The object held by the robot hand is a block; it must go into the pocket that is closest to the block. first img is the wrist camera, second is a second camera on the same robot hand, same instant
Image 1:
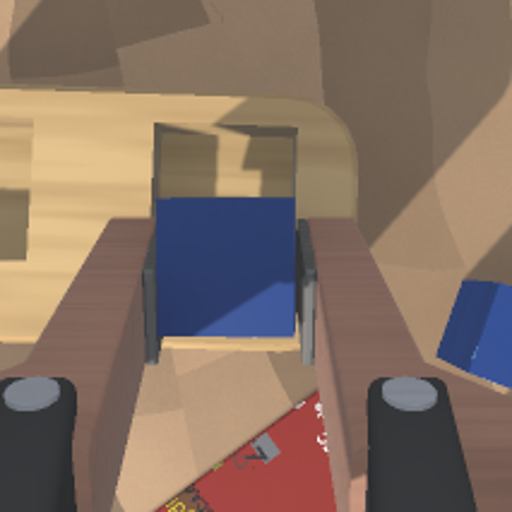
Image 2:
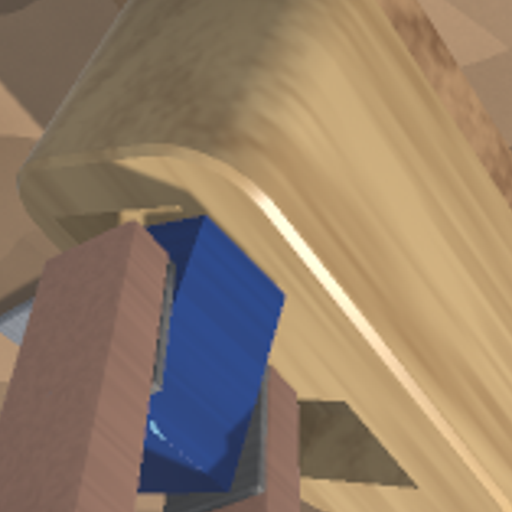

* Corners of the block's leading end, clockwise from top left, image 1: [184, 197], [295, 197], [296, 308], [185, 307]
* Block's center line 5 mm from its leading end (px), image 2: [181, 298]
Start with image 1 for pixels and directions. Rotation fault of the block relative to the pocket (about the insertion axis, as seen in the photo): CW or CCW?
CCW
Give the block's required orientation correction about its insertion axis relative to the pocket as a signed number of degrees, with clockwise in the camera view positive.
2°
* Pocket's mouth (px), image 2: [162, 267]
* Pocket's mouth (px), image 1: [223, 195]
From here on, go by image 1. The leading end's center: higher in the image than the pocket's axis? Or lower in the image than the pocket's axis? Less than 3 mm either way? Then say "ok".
Lower
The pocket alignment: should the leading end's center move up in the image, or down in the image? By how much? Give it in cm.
0.92 cm up
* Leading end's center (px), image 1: [240, 252]
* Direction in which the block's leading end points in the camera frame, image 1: [0.07, -0.02, 1.00]
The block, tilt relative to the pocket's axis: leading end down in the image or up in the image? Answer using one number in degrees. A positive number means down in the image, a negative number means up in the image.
-5
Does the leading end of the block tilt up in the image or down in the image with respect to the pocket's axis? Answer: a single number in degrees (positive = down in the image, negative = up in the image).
-5
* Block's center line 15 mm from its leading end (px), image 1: [232, 260]
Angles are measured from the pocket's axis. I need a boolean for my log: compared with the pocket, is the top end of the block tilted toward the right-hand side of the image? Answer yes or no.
no
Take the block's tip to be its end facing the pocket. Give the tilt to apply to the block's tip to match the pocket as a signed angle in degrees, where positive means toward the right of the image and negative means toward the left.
-4°
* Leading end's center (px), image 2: [193, 265]
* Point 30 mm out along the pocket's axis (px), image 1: [216, 176]
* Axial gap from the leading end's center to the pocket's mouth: 0.24 cm
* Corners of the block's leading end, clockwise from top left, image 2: [101, 235], [205, 214], [286, 295], [182, 309]
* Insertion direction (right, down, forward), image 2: [0.37, -0.70, 0.61]
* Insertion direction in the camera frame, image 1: [0.00, 0.06, 1.00]
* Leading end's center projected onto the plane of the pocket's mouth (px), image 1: [240, 252]
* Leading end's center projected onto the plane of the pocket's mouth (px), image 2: [200, 250]
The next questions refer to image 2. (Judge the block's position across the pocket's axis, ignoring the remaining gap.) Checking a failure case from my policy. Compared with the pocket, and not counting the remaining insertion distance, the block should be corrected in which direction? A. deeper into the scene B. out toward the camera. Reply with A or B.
A
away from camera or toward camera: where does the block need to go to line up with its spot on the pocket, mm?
away from camera, 9.0 mm
